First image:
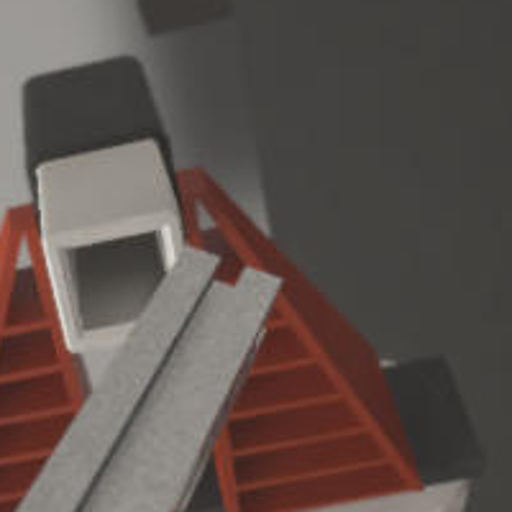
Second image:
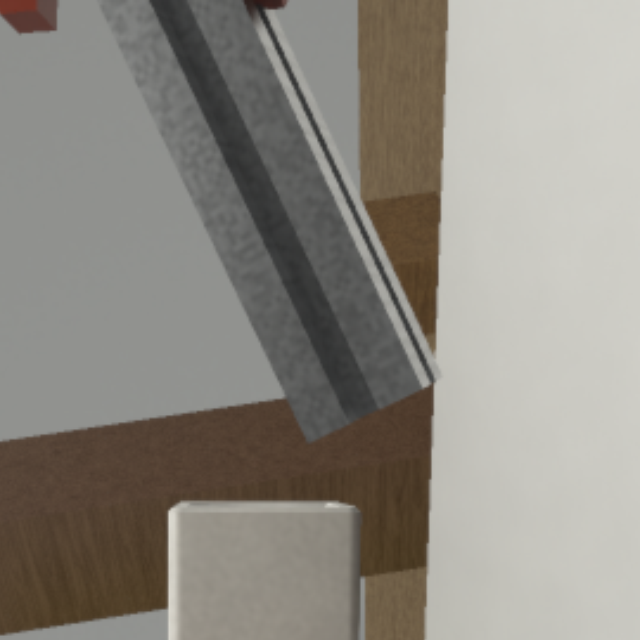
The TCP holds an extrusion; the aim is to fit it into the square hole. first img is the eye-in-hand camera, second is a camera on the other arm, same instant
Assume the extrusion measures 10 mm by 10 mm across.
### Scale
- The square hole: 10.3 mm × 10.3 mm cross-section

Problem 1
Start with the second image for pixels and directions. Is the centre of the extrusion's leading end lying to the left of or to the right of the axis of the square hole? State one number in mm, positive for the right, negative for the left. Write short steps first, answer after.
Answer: Tip at (377, 409), square hole at (261, 504)
Gap along the axis ≈ 7.8 mm
Pushed straight in, it lands at (376, 504)
Its miss has a component of 114.5 px to the right
Scale that way ≈ 12.21 px/mm
Offset = 114.5 / 12.21 = 9.4 mm
Answer: 9.4
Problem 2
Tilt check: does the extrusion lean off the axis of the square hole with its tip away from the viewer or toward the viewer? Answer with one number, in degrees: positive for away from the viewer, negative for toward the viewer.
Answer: 3
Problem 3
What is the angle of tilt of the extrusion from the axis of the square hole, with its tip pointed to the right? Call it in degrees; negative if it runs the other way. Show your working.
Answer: Tip at (377, 409)
30 mm back along its center line: (216, 66)
If it were straight, that would be at (382, 28)
The difference has a component of 165.2 px to the left
At about 12.67 px/mm, that's 165.2 / 12.67 = 13.0 mm
Its back end leans asin(13.0 / 30) = 26° that way, so its tip points to the right
Answer: 26
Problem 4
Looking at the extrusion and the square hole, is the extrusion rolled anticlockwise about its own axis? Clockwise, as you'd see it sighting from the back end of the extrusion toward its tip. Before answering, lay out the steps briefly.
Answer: Across its tip, its midline runs from (323, 434) to (433, 382)
Matched to the square hole, that would run from (322, 436) to (433, 382)
So it's rolled about 22° clockwise
Answer: No
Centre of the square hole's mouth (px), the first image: (122, 285)
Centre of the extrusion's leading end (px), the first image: (221, 302)
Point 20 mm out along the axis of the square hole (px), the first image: (142, 384)
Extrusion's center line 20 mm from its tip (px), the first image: (157, 419)
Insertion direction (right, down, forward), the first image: [-0.01, -0.50, 0.87]
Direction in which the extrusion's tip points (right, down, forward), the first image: [0.42, -0.54, 0.73]
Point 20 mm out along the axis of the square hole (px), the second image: (262, 257)
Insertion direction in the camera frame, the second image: [0.00, 1.00, 0.09]
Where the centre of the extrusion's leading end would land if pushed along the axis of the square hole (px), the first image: (209, 267)
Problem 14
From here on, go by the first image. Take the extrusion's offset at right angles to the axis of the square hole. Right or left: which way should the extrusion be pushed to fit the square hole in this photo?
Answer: It should be pushed to the left.
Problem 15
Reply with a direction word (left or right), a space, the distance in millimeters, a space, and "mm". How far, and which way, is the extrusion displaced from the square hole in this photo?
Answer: right 9.4 mm
